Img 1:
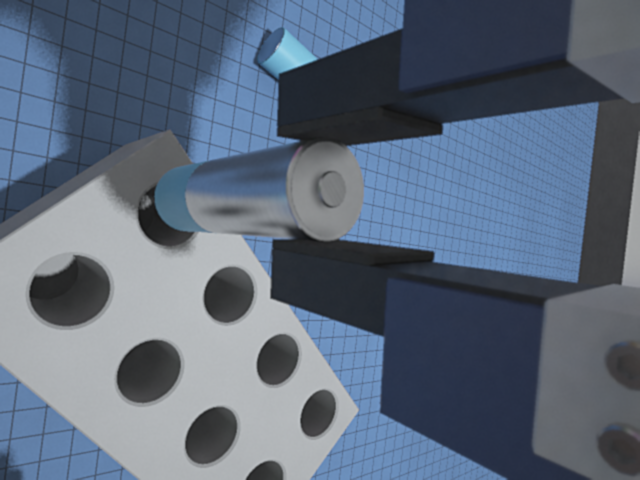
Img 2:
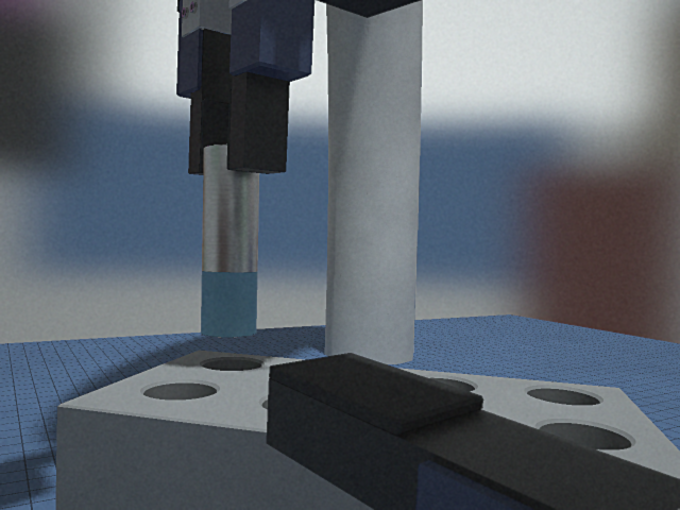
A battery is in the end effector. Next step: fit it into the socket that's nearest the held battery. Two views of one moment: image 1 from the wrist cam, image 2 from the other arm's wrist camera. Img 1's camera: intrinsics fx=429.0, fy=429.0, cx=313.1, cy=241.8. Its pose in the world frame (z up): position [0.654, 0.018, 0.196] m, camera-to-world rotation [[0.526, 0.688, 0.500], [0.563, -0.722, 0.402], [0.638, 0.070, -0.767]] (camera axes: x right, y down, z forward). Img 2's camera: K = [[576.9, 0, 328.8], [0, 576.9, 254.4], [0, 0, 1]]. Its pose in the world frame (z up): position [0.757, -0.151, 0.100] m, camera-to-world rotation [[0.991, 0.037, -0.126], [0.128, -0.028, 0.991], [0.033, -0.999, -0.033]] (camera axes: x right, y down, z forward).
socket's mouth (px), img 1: (171, 214)
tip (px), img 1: (186, 198)
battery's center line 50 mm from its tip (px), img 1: (273, 193)
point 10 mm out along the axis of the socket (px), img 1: (182, 215)
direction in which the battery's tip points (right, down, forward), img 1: [-0.64, -0.05, 0.77]
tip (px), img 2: (228, 333)
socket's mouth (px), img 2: (232, 363)
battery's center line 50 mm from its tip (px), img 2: (231, 201)
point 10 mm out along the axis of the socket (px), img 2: (233, 336)
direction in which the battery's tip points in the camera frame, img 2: [-0.02, 1.00, 0.02]
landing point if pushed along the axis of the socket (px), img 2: (228, 360)
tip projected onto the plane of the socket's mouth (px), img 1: (174, 199)

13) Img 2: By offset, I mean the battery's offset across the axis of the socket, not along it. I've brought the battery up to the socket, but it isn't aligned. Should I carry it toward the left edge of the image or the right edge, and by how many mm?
The right edge, 2 mm

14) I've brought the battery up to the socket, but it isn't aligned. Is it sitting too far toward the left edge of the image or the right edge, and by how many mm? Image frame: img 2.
The left edge, 2 mm

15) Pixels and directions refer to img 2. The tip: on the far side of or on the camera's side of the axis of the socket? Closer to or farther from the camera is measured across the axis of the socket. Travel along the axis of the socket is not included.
far side

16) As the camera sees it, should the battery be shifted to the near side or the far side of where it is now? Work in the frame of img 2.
the near side

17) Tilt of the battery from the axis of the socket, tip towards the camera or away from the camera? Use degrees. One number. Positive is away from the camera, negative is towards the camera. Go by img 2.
-1.0

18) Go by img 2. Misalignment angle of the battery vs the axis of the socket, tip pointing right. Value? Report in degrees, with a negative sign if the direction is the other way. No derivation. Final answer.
0.6

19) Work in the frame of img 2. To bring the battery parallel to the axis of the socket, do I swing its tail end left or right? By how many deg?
right, 0.6°

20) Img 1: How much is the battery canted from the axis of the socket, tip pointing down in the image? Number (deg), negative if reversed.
1.1
